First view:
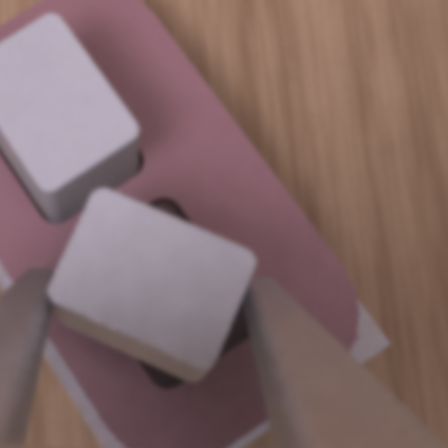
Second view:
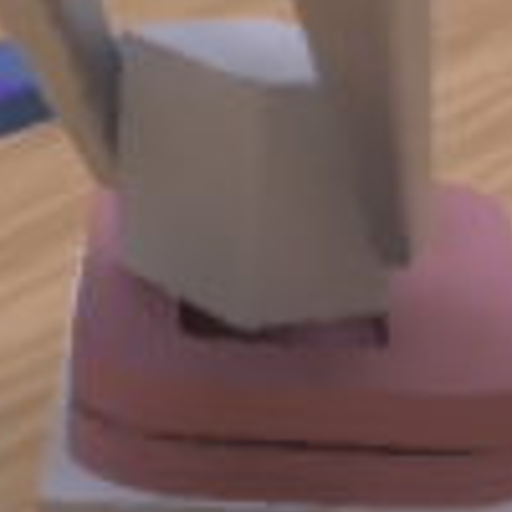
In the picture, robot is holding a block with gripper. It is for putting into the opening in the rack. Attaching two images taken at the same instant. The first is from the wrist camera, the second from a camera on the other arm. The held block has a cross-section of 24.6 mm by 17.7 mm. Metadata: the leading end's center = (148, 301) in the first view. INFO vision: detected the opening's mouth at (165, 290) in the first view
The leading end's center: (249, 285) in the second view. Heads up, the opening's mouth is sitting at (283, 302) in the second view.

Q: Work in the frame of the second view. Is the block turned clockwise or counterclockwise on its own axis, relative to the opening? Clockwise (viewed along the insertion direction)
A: Counterclockwise

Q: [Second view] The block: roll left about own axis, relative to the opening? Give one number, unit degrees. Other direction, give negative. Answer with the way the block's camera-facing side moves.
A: -32

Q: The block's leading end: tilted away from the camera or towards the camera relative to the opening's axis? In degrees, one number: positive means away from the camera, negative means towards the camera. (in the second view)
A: 0

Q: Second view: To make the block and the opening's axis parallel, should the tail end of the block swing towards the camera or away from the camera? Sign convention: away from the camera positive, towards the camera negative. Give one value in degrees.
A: 0

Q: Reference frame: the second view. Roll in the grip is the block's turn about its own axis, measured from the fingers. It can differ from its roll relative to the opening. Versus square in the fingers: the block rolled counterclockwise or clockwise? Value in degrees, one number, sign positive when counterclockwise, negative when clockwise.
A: -22
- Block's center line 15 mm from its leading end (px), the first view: (150, 285)
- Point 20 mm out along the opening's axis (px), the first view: (170, 268)
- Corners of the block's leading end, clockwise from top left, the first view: (100, 220), (242, 282), (199, 386), (54, 320)
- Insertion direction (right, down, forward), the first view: [0.05, 0.28, 0.96]
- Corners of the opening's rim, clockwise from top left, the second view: (182, 256), (378, 270), (392, 351), (178, 337)
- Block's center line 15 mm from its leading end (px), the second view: (259, 136)
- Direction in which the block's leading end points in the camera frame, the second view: [-0.14, 0.94, 0.31]
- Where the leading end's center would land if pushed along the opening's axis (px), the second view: (248, 300)
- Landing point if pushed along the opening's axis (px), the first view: (148, 302)
